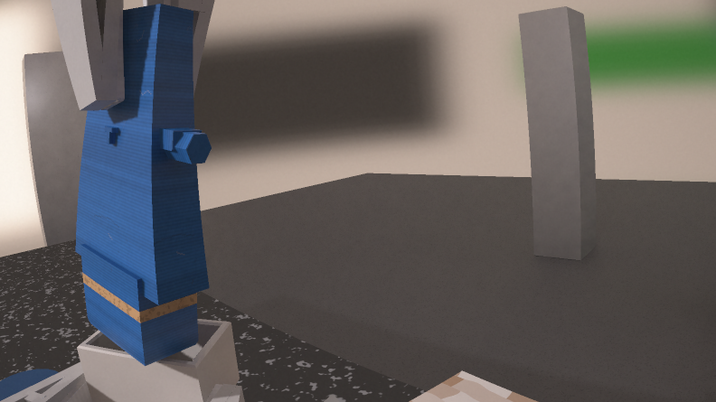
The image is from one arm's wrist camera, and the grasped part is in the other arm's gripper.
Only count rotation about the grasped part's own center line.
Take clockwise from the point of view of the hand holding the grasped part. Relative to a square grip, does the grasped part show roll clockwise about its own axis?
no
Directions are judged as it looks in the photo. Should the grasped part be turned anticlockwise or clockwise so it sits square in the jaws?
clockwise
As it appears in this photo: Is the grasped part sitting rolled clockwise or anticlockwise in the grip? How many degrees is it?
anticlockwise, 4 deg
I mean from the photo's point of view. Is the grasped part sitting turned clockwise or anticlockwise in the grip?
anticlockwise
